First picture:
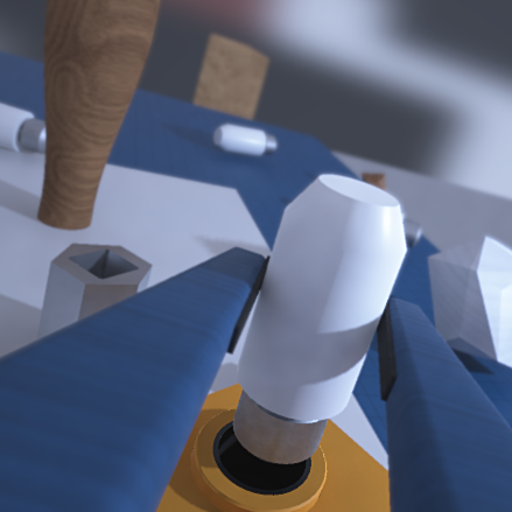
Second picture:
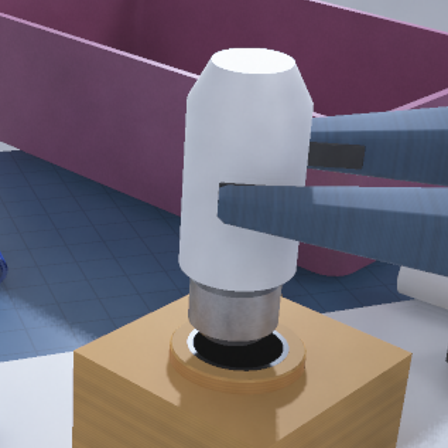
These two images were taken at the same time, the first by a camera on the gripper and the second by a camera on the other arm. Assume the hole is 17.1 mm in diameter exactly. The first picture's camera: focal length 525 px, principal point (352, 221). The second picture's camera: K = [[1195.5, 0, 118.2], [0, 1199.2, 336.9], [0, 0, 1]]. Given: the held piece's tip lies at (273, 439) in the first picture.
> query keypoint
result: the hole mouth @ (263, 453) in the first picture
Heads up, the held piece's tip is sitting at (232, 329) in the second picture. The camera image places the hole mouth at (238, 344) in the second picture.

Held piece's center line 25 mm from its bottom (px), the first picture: (311, 328)
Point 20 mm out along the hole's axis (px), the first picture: (294, 366)
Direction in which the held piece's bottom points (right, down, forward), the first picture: [-0.31, 0.91, 0.28]
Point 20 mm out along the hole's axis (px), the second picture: (246, 248)
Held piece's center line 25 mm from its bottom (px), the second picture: (241, 208)
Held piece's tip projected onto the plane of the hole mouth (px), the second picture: (231, 341)
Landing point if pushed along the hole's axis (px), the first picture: (269, 449)
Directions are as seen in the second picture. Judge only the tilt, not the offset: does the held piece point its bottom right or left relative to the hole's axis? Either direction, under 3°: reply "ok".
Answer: ok
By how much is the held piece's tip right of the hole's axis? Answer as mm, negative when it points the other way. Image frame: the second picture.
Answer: -1.3
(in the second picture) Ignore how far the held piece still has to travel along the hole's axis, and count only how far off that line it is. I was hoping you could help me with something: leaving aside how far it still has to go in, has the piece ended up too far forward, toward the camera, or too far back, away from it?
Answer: back
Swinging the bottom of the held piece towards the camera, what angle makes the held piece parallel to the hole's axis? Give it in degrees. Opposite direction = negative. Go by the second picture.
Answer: 1
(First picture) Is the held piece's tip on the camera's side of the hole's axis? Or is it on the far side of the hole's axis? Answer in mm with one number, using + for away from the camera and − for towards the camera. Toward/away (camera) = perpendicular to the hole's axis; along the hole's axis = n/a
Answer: 1.4
